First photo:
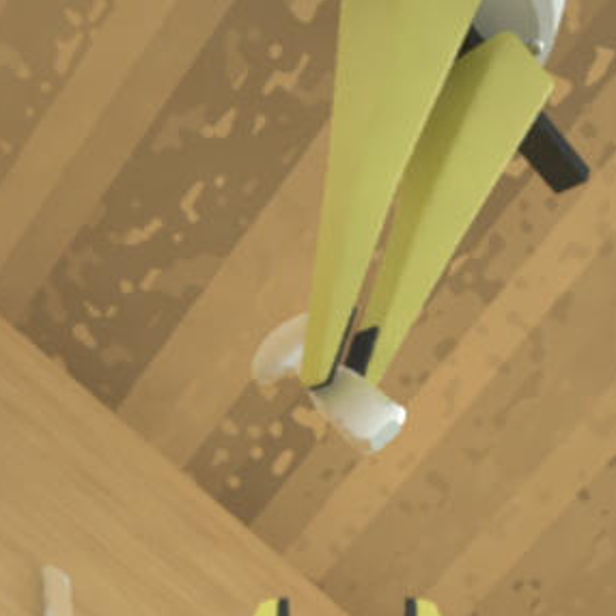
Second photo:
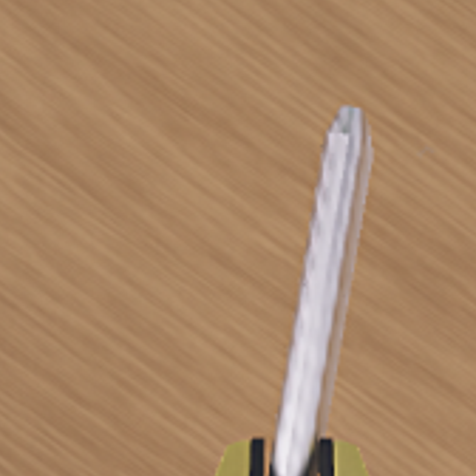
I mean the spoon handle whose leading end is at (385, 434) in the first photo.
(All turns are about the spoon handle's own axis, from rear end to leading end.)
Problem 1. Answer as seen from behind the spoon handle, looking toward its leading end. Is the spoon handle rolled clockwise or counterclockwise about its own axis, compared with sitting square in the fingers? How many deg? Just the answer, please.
counterclockwise, 10°
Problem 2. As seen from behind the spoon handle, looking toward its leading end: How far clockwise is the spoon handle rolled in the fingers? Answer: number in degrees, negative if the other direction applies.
-10
